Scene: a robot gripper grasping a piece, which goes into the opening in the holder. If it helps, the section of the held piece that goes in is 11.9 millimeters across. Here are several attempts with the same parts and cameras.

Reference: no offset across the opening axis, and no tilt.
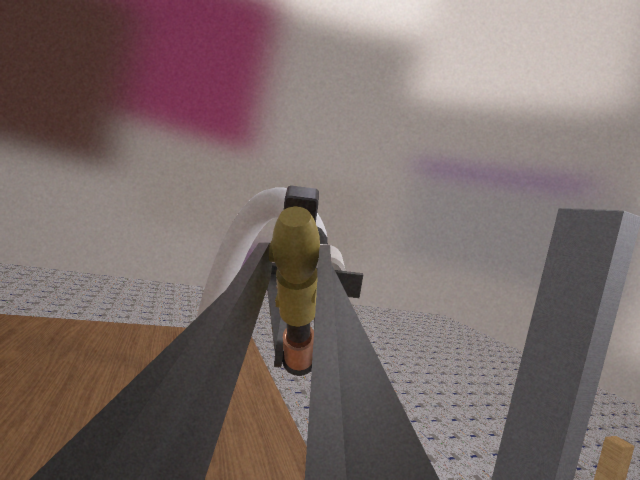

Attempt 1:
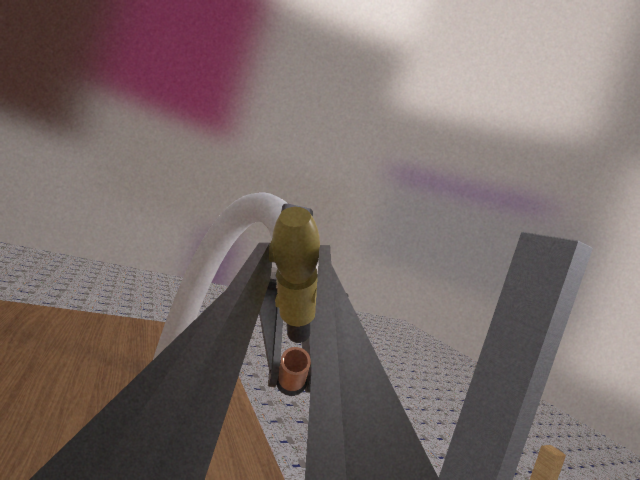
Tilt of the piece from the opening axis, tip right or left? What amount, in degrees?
Right, 7 degrees
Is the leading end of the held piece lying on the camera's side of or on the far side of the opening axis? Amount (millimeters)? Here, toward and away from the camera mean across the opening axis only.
Far side, 1.8 mm
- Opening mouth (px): (295, 360)

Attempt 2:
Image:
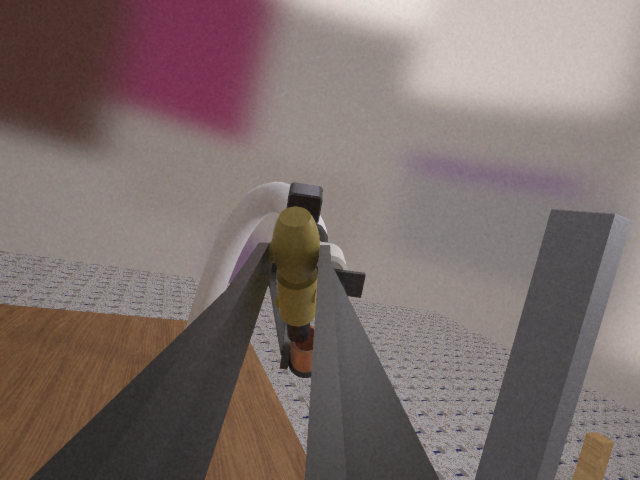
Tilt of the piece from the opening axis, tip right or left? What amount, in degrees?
Right, 2 degrees
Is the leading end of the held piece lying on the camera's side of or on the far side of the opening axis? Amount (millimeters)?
Far side, 2.0 mm
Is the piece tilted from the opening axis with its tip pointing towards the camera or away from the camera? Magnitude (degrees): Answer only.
Towards, 1 degree
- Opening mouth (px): (306, 338)

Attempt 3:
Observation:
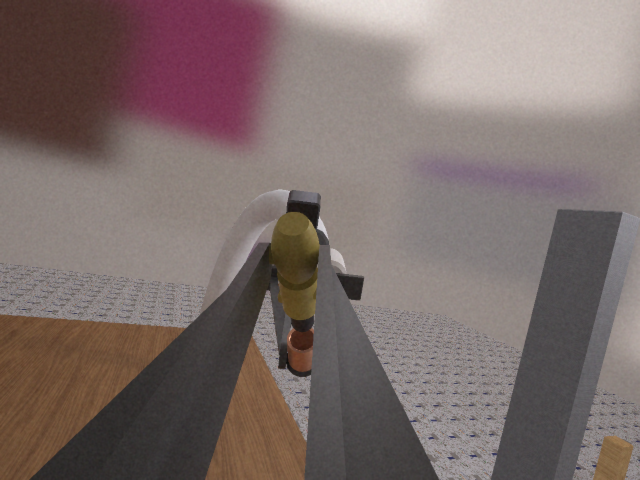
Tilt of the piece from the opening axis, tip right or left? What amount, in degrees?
Right, 2 degrees
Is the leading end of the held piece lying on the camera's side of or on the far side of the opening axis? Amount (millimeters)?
Far side, 4.1 mm
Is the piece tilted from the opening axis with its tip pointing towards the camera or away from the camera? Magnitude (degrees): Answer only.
Away, 7 degrees
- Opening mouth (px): (302, 338)

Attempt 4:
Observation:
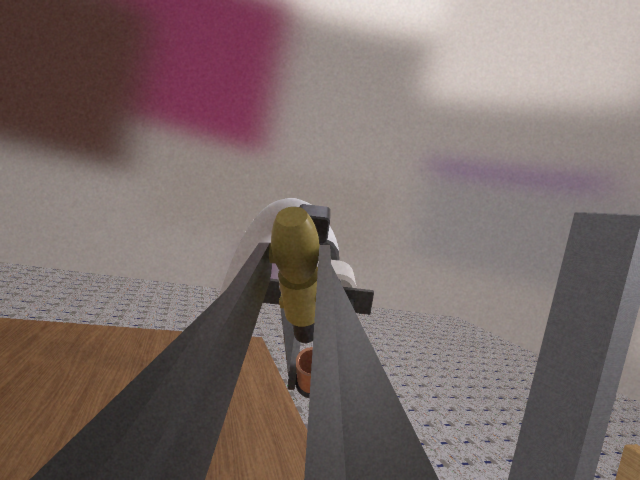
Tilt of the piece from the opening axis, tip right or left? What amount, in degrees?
Right, 2 degrees
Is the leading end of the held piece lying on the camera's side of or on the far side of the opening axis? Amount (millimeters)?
Far side, 5.2 mm
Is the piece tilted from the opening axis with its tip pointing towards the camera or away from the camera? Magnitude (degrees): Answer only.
0 degrees
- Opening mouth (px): (311, 361)

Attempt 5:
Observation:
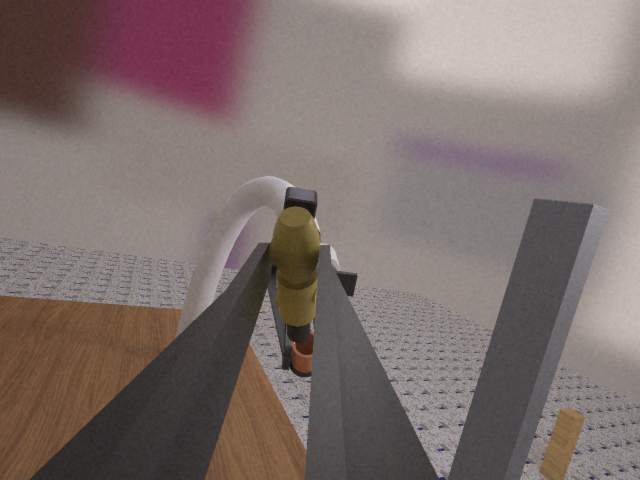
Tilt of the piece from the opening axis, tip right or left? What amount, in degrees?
Right, 4 degrees
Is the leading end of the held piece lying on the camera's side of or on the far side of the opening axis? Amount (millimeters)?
Camera's side, 5.2 mm
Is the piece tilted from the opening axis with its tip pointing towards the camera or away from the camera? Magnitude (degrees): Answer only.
Towards, 4 degrees
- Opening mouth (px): (306, 343)

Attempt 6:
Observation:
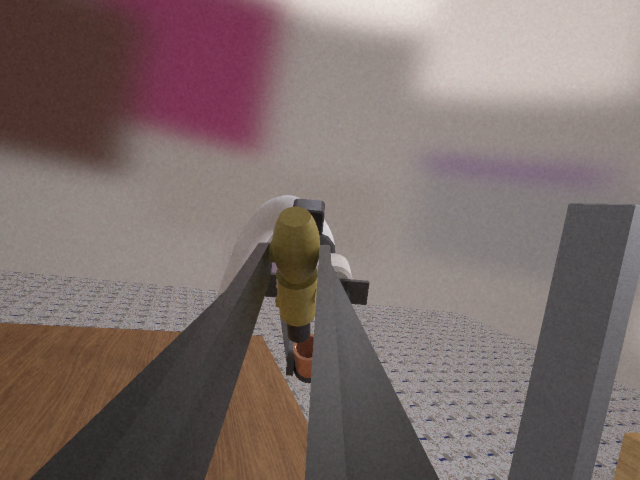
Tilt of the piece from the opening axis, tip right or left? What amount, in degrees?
Left, 2 degrees
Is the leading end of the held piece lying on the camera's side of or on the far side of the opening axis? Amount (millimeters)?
Camera's side, 2.9 mm
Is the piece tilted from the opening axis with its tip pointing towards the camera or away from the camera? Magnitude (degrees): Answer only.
0 degrees
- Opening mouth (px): (308, 346)

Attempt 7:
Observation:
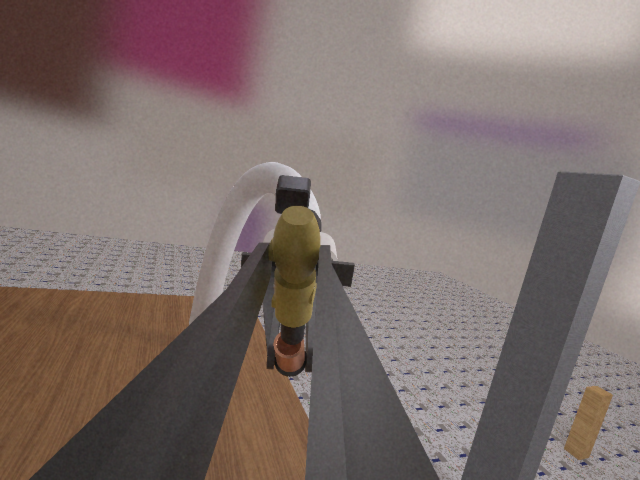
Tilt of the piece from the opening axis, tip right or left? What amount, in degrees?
Left, 4 degrees
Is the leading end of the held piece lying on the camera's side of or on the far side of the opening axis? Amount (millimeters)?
Camera's side, 2.4 mm
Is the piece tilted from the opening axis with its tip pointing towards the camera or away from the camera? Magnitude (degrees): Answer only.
Towards, 8 degrees
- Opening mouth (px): (288, 343)
